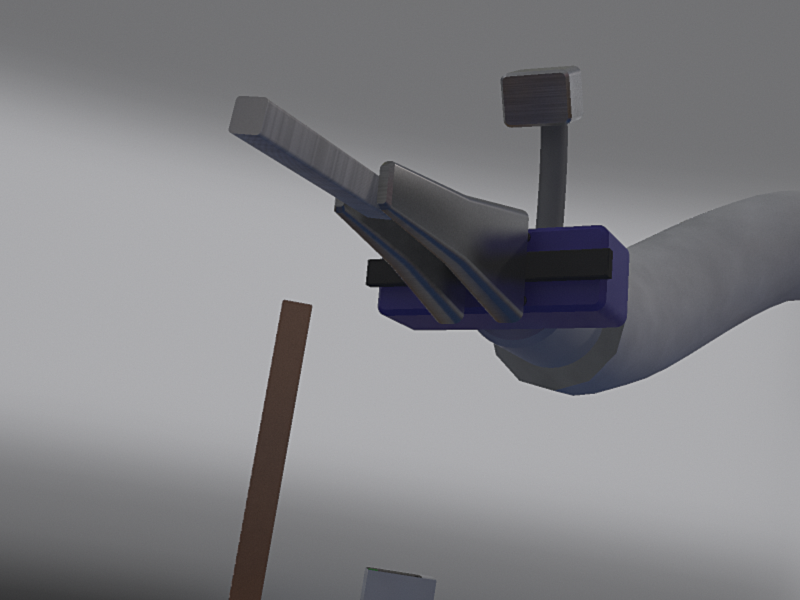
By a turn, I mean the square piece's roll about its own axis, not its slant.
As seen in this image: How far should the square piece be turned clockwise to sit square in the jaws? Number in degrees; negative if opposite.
-9
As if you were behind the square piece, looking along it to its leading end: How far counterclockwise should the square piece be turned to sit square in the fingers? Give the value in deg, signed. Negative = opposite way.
-9
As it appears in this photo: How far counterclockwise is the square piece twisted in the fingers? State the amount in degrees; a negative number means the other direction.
-9
